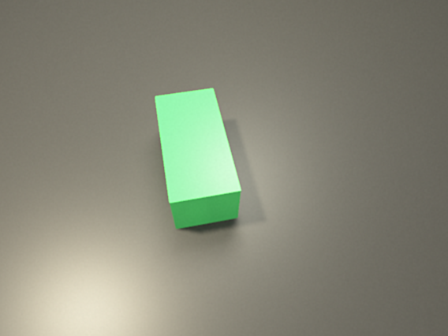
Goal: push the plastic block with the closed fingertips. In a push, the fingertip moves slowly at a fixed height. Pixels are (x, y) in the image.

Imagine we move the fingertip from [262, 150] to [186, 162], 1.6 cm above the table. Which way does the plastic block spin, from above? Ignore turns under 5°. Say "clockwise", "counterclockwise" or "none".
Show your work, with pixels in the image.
In the image, it goes mostly left.
The center of mass is at [195, 155]. Projected to the push's height, it's at [195, 160].
The push's line passes through the center of mass.
Pushing left, through the center of mass, slides it with almost no turn.
Answer: none
